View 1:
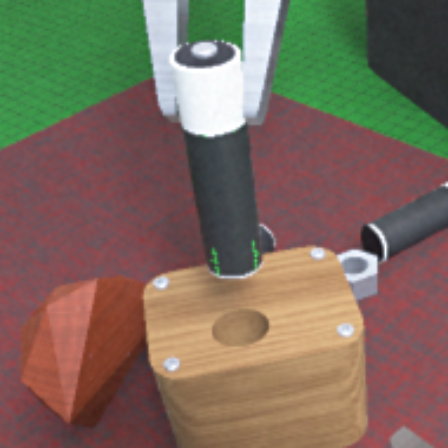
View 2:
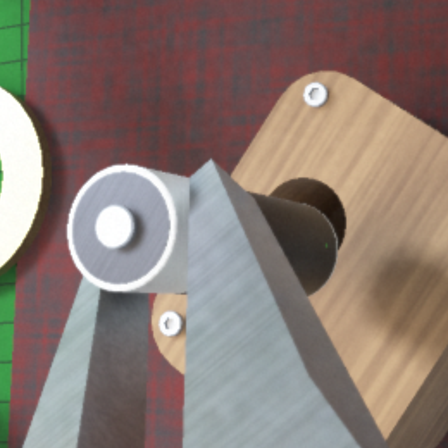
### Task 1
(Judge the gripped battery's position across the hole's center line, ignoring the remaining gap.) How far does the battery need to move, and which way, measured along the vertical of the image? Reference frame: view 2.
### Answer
4 mm toward the top
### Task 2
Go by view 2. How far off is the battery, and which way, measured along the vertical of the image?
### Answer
4 mm toward the bottom
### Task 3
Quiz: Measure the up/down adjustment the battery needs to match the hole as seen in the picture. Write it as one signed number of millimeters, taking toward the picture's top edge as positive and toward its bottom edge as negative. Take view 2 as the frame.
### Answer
+4 mm
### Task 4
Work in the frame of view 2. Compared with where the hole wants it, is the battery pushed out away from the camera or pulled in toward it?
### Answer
Pulled in
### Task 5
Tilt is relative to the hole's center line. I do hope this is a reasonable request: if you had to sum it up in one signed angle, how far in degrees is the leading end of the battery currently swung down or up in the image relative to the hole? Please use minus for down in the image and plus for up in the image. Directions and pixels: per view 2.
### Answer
+2°
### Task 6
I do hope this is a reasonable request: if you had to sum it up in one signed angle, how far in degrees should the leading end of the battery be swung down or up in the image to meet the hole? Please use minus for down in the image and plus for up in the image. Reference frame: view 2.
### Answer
-2°
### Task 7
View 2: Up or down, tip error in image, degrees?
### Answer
Up 2°
